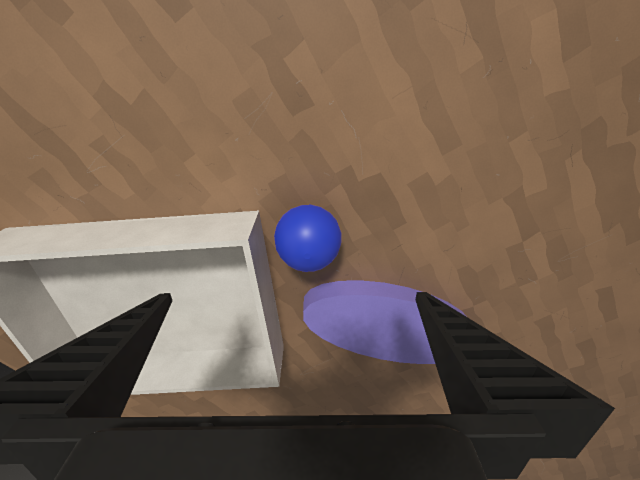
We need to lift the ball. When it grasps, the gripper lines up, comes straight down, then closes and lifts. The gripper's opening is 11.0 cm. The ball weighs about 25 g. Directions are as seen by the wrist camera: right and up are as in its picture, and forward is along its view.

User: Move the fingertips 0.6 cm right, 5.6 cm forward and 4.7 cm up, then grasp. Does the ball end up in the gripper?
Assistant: No

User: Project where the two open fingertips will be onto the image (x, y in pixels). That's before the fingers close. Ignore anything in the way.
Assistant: [222, 205] and [397, 204]

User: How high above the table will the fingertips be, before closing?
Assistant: 1.7 cm

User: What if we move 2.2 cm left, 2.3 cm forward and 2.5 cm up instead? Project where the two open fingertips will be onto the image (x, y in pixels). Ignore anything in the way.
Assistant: [150, 242] and [361, 241]

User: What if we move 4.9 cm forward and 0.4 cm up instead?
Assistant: [210, 275] and [391, 274]
